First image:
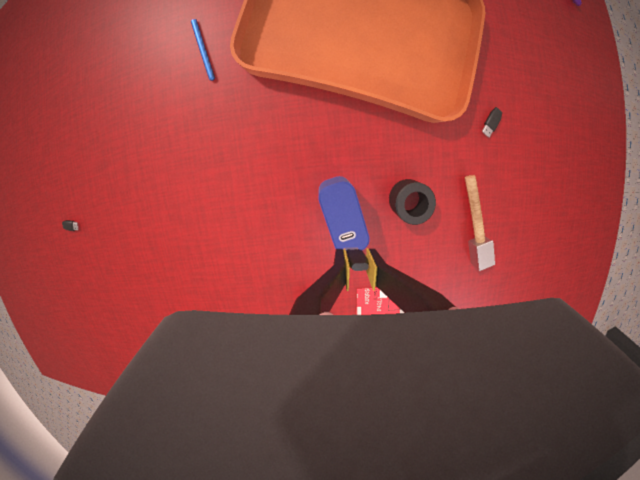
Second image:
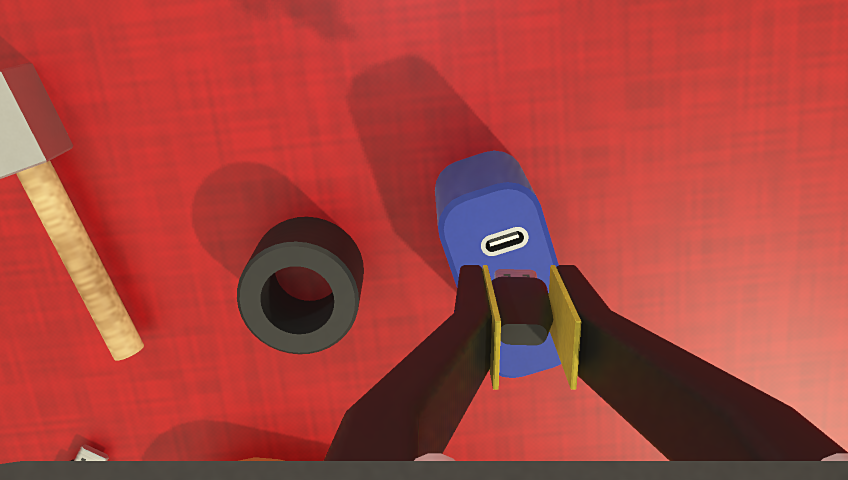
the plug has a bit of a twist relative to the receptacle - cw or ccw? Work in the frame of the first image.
cw

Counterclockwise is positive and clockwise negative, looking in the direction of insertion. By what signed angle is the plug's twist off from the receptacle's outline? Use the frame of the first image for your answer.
-18.7°

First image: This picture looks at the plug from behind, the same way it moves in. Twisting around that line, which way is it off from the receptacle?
Clockwise.

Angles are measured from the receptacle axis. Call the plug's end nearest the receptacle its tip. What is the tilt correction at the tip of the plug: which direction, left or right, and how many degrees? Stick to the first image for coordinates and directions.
Right, 4.2°

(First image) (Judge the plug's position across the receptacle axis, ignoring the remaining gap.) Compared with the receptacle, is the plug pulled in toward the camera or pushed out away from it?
Pushed out

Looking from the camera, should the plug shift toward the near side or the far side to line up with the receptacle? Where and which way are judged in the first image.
Near side

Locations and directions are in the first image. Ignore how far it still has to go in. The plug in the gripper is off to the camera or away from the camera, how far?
Away from the camera, 0.6 mm.
